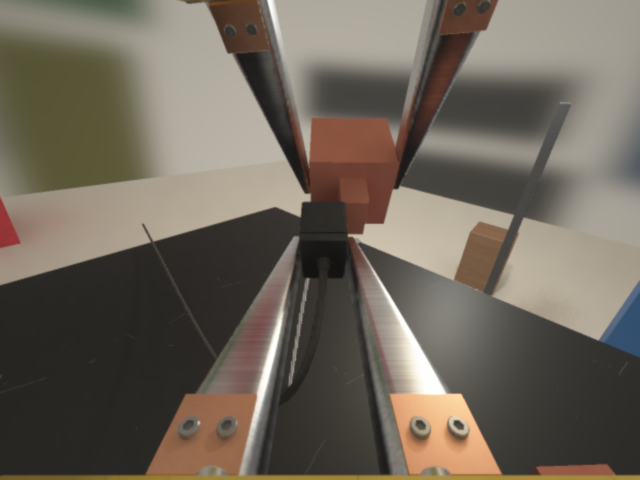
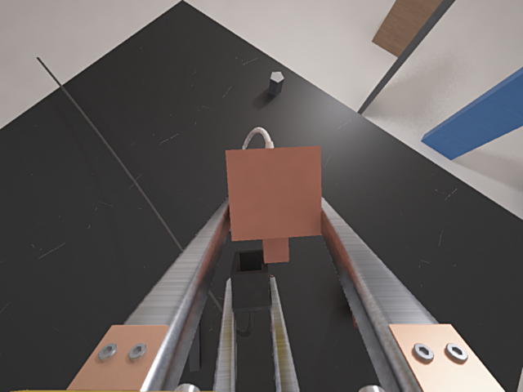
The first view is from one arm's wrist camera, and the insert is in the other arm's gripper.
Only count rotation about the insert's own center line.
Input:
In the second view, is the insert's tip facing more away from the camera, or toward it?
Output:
Away
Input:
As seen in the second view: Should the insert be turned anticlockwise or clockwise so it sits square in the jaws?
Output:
Clockwise
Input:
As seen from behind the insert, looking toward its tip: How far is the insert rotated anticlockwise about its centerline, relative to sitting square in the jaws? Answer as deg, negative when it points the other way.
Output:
5
